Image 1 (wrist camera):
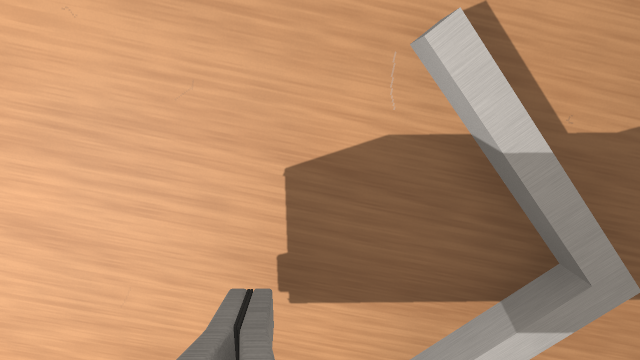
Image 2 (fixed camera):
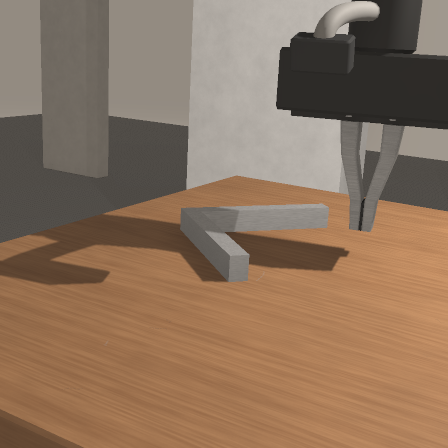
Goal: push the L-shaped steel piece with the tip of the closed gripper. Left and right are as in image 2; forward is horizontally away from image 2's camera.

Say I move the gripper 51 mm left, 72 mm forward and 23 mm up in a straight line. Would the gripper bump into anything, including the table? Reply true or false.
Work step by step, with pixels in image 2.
Path of the gripper's tip: (361, 227) to (295, 181)
Height above the table: 24 mm to 47 mm
Nothing is in the way.
Answer: false
